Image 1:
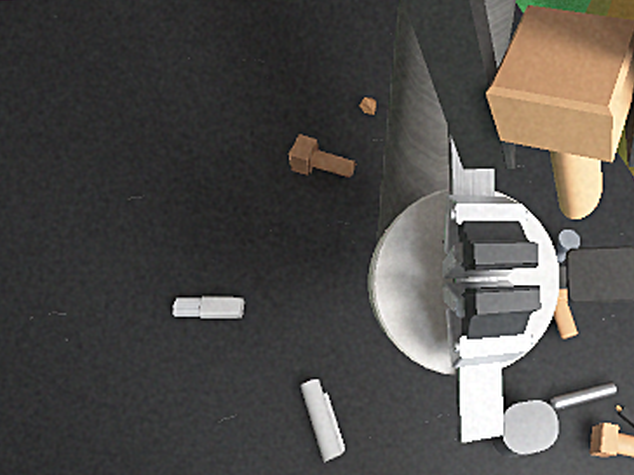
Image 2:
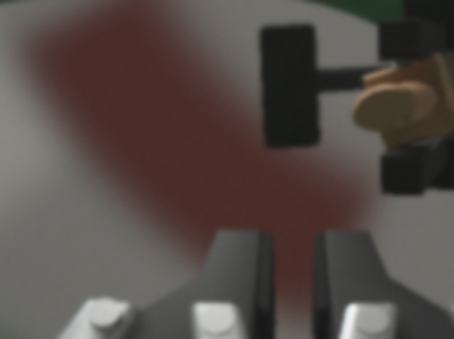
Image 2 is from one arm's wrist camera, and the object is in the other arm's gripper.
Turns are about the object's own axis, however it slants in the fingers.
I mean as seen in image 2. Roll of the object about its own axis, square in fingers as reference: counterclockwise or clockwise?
counterclockwise
